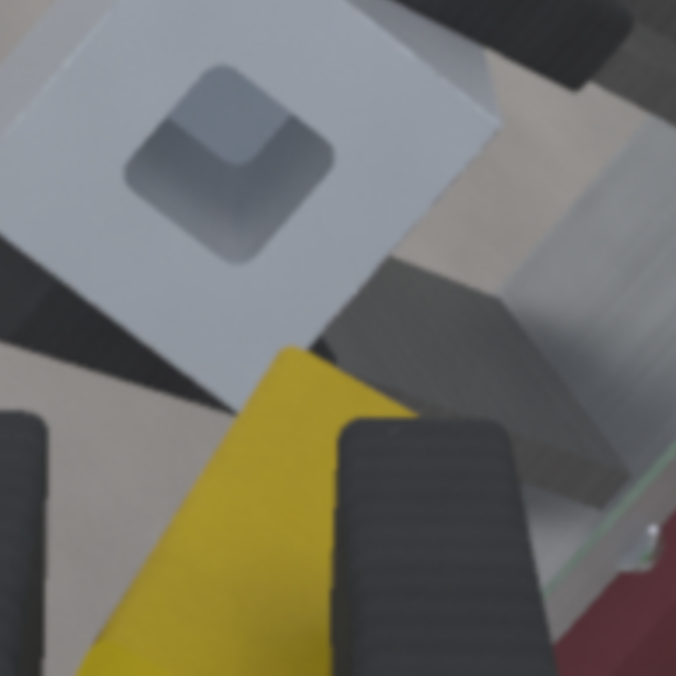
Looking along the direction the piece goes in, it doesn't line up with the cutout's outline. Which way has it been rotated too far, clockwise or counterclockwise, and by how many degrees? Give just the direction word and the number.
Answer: counterclockwise 12

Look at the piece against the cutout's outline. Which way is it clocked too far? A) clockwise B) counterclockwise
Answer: B

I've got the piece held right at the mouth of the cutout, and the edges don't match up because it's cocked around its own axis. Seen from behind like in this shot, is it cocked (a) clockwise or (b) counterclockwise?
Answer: b

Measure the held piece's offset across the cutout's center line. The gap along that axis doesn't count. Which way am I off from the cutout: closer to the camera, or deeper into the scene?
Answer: Deeper into the scene.

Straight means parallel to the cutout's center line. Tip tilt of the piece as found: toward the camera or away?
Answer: As found, the tip is tilted 9° away from the camera.

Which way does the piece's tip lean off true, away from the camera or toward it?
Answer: Away

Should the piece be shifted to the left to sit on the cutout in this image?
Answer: Yes

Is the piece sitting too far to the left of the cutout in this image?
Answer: No

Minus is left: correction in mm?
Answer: -4 mm

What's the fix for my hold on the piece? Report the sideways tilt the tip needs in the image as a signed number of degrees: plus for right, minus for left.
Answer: -11°
